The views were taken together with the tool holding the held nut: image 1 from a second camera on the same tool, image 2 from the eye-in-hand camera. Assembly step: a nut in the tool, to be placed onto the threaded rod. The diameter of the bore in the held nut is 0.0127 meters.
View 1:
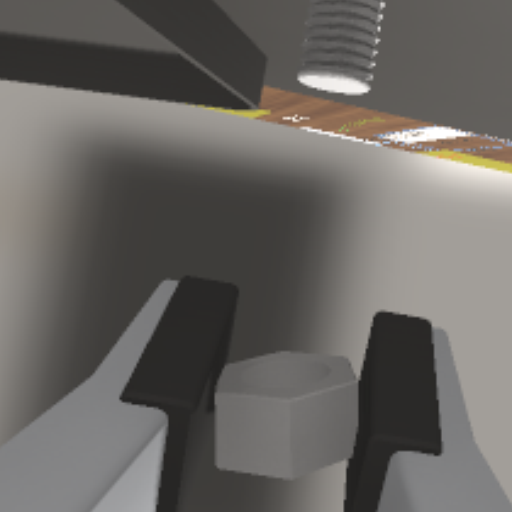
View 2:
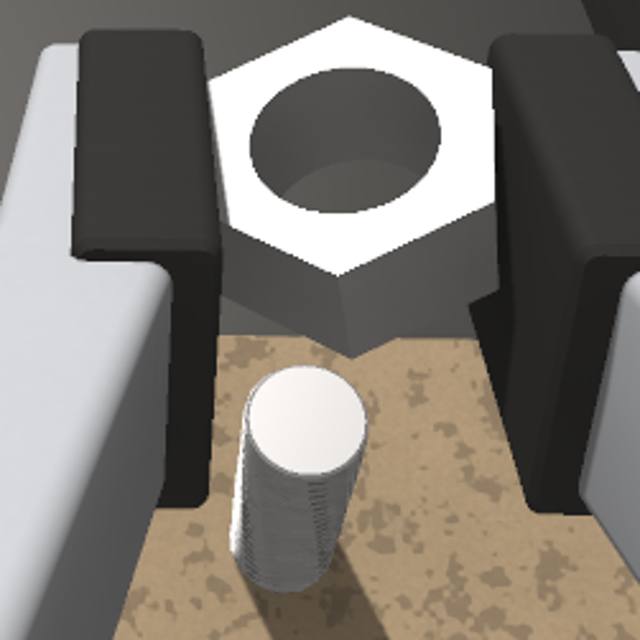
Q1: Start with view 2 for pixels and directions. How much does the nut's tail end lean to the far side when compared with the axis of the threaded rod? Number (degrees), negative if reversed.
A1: 6

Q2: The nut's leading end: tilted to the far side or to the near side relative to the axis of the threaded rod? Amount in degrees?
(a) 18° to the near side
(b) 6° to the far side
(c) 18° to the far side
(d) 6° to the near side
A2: d

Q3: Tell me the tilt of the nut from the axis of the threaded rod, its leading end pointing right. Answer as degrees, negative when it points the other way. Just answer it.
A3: 12

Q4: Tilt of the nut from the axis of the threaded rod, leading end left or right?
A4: Right

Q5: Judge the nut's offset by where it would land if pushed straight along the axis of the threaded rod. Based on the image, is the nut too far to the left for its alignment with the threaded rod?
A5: No

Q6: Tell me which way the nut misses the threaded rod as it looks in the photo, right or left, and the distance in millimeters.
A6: Right, 0.8 millimeters

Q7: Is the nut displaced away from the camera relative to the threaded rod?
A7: No

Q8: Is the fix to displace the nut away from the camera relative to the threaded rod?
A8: Yes
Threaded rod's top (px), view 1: (333, 85)
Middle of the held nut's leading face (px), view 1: (285, 372)
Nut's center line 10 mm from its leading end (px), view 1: (287, 443)
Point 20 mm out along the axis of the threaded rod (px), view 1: (312, 213)
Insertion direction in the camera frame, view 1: [0.15, -0.98, 0.16]
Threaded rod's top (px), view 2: (307, 419)
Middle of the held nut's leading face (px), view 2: (357, 229)
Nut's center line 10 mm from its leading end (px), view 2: (344, 140)
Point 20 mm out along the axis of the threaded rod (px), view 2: (325, 328)
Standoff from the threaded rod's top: 42.9 mm
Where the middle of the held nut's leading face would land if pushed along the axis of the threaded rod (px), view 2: (309, 448)
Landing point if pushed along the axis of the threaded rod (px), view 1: (333, 81)
